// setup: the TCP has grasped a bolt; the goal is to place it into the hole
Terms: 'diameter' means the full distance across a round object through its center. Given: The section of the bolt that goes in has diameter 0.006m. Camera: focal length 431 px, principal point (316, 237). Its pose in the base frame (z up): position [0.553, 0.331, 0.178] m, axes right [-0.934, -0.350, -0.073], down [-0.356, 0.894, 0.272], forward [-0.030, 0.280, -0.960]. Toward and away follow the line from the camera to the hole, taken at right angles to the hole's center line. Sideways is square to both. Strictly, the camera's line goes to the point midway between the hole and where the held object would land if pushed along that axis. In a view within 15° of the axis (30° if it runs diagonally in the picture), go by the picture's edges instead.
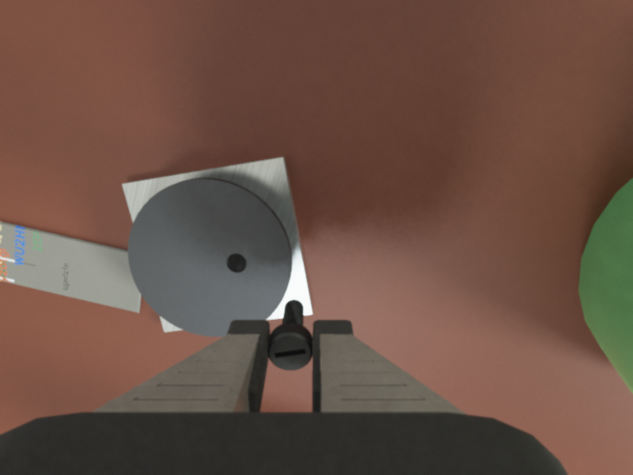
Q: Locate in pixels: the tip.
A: (294, 307)

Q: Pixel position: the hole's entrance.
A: (236, 263)

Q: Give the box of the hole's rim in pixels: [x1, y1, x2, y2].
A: [226, 253, 246, 272]

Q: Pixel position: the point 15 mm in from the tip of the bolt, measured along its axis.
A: (291, 336)

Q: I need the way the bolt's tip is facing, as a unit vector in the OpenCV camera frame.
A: [0.00, -0.36, 0.93]

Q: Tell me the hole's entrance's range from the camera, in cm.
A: 14.2 cm

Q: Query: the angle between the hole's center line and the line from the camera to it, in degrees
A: 24

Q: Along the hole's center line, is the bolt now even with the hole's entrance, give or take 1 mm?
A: no

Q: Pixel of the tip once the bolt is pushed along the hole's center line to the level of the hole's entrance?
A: (298, 290)

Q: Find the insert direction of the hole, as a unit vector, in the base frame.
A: [0.00, 0.00, -1.00]

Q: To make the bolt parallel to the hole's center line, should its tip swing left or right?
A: right

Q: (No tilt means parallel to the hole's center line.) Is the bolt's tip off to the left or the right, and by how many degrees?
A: The left, 6°

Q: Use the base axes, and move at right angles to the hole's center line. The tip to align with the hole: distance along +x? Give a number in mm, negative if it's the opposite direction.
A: 22.1

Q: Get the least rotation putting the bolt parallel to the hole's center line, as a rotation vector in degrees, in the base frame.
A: [3, 6, 0]

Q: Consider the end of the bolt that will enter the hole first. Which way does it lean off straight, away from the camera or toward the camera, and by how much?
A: Toward the camera, 3°

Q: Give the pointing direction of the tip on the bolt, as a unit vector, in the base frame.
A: [0.10, -0.06, -0.99]
